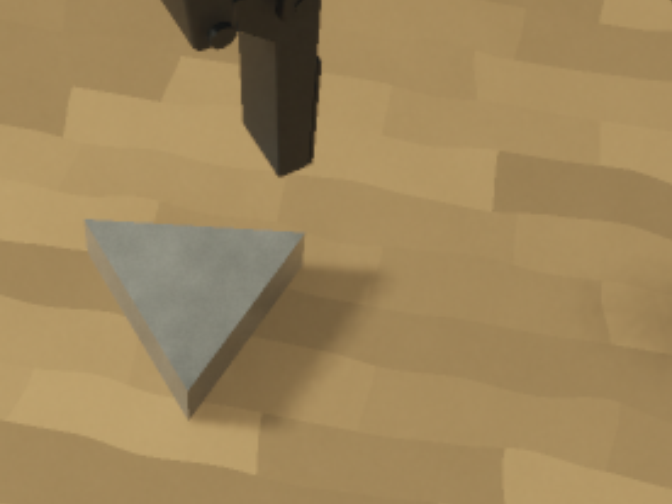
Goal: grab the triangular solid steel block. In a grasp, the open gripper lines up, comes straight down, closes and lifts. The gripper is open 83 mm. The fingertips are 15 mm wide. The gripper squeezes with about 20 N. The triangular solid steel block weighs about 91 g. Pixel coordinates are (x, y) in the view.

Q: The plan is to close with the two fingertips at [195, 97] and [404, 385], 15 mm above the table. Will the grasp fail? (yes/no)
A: yes
